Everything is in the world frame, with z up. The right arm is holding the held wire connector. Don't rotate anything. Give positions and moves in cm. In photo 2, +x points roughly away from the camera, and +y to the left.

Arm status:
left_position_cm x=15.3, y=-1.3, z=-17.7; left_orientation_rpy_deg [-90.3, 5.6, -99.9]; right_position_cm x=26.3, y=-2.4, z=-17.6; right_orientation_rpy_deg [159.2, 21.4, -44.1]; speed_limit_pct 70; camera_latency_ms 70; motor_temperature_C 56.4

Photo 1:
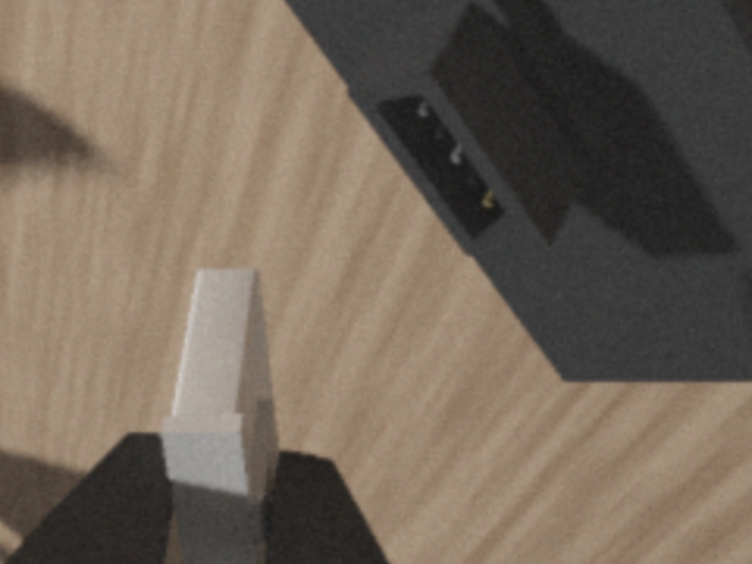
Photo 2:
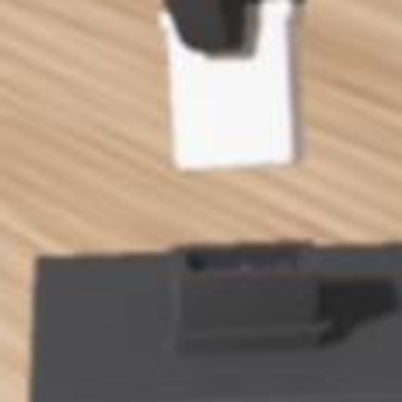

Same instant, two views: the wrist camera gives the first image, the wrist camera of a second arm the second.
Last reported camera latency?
70 ms
